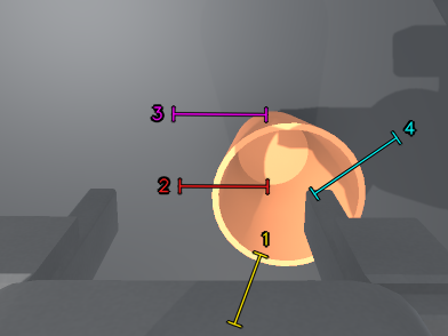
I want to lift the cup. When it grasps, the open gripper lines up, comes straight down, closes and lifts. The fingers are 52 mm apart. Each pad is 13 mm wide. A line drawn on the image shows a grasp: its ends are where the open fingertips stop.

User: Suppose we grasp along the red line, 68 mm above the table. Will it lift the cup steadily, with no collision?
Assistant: Yes
